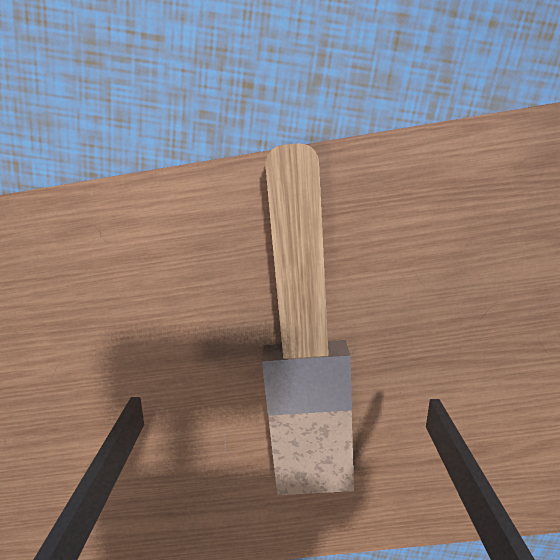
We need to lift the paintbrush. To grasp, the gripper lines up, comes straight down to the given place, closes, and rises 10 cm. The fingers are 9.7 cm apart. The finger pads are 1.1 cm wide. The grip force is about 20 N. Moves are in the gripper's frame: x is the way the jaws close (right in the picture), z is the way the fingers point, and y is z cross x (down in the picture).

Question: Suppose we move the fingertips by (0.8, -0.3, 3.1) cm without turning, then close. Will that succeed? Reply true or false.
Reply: true

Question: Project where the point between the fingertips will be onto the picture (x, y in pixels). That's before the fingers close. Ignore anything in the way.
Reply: (303, 356)

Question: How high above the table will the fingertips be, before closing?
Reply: 0.6 cm
